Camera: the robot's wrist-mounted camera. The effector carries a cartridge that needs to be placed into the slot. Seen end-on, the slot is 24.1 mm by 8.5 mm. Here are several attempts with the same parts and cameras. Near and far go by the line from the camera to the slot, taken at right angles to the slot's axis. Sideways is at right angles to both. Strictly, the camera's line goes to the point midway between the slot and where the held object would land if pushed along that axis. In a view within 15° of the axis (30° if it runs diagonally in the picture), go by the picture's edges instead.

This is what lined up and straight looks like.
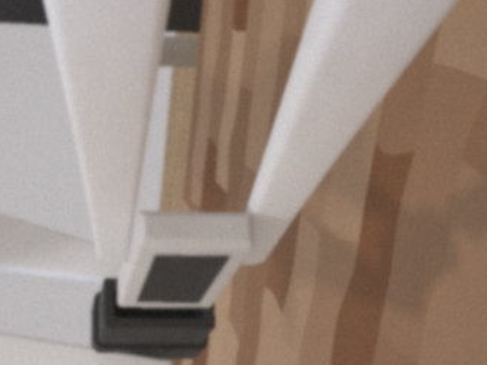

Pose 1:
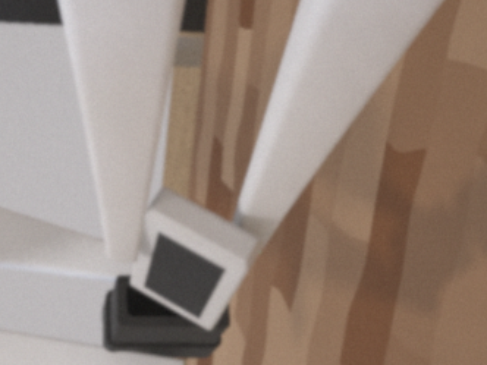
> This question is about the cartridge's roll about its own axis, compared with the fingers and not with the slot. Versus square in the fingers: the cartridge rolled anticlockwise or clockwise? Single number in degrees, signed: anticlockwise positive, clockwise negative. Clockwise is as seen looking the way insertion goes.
-31.8
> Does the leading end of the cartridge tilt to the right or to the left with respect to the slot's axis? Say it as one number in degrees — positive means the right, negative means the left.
2.3
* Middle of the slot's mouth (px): (173, 300)
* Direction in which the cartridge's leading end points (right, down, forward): [-0.03, 0.40, 0.92]

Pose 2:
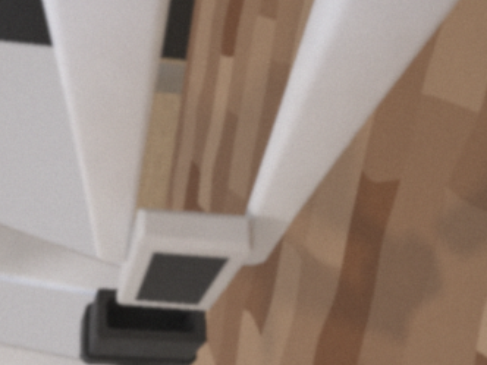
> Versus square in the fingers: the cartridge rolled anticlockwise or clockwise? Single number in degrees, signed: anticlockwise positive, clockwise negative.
-3.8
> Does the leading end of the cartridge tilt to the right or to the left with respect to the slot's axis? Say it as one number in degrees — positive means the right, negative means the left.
2.9
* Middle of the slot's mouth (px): (152, 315)
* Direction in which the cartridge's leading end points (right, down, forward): [-0.06, 0.38, 0.92]

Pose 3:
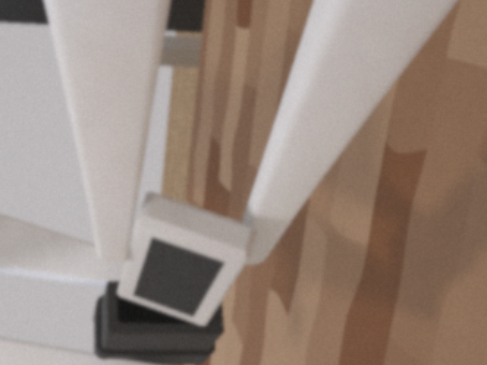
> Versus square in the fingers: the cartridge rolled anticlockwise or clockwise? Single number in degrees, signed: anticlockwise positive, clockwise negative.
-20.1
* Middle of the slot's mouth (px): (165, 307)
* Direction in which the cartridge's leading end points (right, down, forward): [-0.07, 0.43, 0.90]

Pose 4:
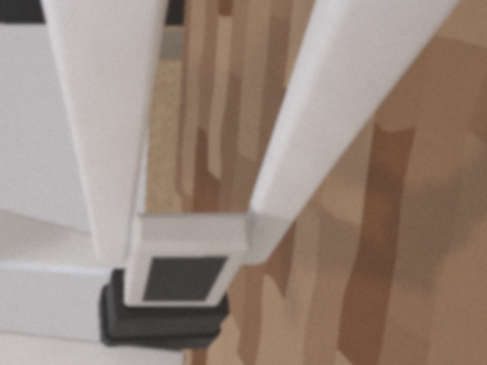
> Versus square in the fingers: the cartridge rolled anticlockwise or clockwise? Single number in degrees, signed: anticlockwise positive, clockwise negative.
0.0
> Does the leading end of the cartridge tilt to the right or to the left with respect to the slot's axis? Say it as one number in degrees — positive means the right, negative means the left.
2.4
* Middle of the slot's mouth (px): (170, 291)
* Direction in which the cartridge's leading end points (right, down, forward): [-0.01, 0.36, 0.93]

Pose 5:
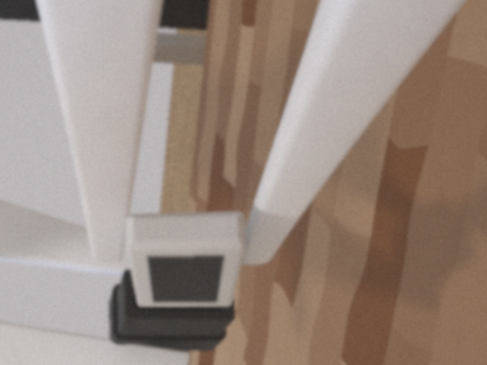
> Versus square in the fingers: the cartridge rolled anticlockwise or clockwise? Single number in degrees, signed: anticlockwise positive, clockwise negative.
-1.4
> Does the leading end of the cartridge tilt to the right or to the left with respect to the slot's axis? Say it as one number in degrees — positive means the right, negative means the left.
8.0
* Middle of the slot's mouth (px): (179, 294)
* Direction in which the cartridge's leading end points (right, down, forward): [0.10, 0.37, 0.92]
